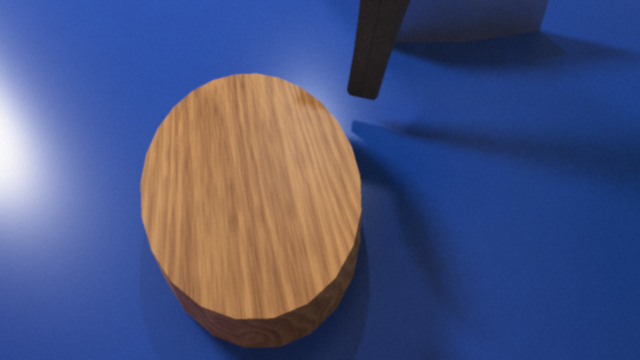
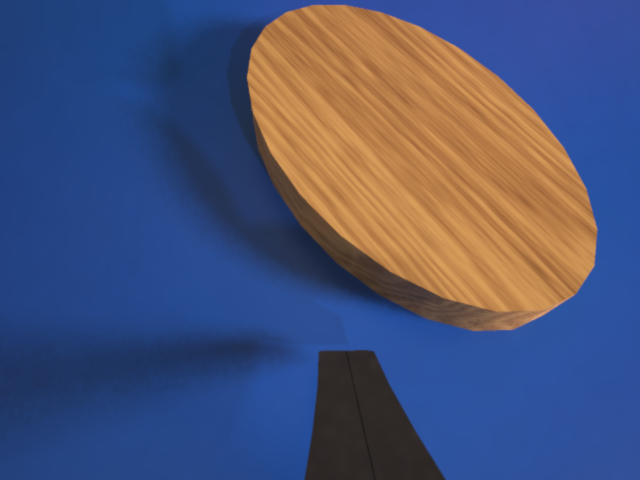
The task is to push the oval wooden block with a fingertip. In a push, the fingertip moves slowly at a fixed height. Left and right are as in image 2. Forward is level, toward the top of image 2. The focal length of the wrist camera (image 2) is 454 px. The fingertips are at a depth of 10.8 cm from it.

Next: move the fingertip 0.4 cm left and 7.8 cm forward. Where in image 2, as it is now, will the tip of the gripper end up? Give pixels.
(327, 109)

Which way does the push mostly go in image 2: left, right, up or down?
up

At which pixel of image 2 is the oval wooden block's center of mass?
(401, 148)

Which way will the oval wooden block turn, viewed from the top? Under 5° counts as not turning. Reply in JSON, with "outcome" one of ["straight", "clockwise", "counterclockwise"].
{"outcome": "clockwise"}
